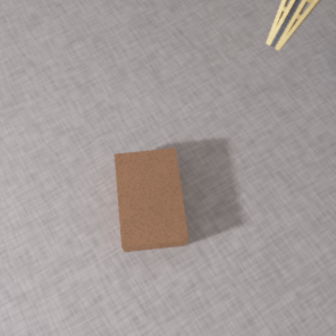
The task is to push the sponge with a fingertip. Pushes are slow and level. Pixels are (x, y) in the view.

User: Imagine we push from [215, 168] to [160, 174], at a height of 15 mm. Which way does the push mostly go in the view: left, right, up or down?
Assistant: left

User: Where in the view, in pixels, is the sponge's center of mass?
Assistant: [150, 200]

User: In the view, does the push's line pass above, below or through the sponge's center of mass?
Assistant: Above it

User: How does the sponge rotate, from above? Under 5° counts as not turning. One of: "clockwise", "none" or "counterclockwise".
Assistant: counterclockwise
